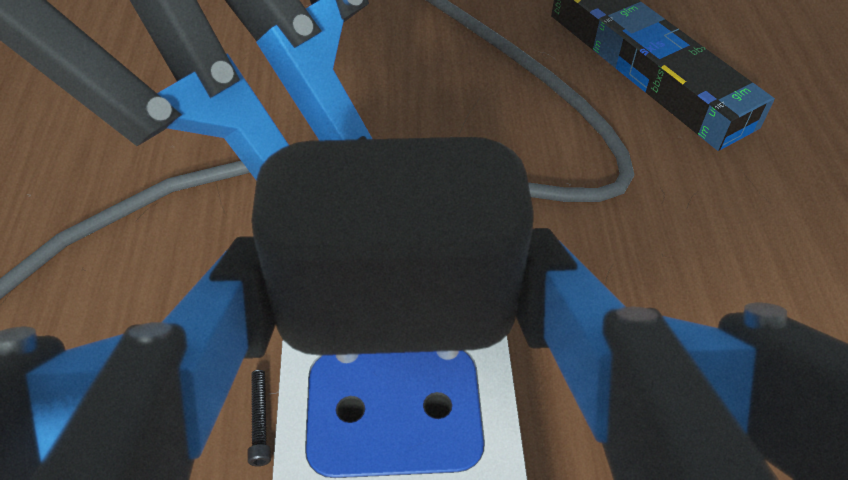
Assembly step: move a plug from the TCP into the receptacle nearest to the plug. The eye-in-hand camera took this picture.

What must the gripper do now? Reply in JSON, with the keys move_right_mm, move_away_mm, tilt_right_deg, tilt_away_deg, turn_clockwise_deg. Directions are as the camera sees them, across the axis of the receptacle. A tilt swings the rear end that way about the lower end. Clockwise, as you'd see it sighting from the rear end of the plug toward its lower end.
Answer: {"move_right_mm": -1.0, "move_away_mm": 1.6, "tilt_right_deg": 0, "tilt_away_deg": -1, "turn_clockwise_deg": 0}
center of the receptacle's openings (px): (394, 407)
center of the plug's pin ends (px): (397, 352)
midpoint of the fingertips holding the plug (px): (395, 270)
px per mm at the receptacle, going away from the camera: 4.2
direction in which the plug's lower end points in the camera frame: [-0.01, 0.63, 0.77]
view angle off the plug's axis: 31 degrees
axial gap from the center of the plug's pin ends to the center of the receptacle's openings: 26.2 mm
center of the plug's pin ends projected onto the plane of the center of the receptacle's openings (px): (399, 414)
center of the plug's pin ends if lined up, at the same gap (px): (391, 345)
